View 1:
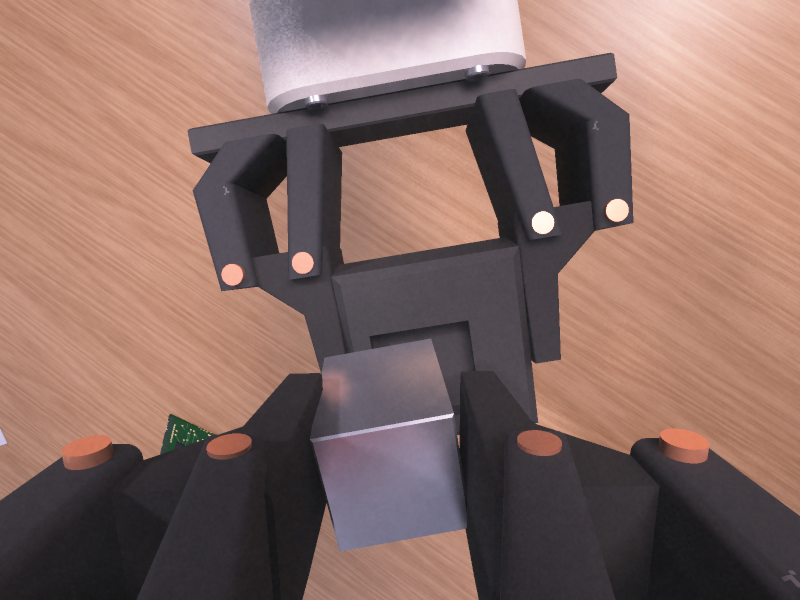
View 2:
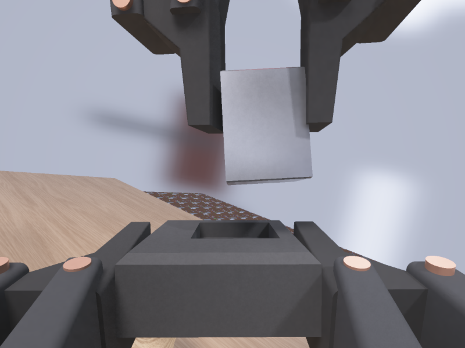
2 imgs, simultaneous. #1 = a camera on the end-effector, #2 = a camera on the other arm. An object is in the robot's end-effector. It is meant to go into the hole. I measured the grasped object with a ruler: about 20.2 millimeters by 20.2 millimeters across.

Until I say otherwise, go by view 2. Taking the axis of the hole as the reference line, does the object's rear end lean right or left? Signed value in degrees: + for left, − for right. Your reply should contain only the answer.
3
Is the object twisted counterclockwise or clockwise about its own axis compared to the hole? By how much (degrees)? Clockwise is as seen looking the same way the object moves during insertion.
0°
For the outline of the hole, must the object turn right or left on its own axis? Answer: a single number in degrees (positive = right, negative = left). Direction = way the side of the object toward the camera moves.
0
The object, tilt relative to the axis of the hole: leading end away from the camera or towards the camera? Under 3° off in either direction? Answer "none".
Towards
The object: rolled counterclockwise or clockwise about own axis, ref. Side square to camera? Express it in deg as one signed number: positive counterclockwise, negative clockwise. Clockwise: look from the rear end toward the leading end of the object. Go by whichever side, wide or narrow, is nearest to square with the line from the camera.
7
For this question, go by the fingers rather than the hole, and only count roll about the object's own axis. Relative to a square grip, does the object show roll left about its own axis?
No
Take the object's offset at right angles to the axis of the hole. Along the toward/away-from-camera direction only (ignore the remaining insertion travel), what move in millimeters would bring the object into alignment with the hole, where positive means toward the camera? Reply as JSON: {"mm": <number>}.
{"mm": -2.3}
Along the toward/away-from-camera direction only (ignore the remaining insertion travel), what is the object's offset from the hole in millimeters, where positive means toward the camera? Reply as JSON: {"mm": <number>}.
{"mm": 2.3}
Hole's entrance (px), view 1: x=426, y=374
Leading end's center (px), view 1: x=387, y=394
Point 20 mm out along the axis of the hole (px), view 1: x=431, y=417
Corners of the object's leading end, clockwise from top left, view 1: x=324, y=356, x=430, y=337, x=445, y=429, x=346, y=446
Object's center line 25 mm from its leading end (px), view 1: x=393, y=478
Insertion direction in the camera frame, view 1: [0.00, -0.25, 0.97]
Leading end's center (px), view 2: x=264, y=182
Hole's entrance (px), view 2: x=234, y=229
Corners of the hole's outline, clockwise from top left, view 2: x=199, y=222, x=268, y=222, x=280, y=238, x=190, y=238
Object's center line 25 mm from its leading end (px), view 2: x=258, y=90
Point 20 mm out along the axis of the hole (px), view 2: x=234, y=156
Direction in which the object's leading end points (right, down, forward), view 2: [0.05, 1.00, -0.07]
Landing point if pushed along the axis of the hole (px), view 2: x=264, y=231
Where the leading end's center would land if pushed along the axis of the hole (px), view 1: x=388, y=368
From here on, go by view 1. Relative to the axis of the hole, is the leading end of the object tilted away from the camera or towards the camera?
Towards
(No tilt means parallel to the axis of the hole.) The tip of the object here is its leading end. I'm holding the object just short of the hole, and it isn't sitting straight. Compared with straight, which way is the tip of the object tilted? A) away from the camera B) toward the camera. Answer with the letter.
B
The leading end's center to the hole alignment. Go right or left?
Right
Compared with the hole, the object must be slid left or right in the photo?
Right
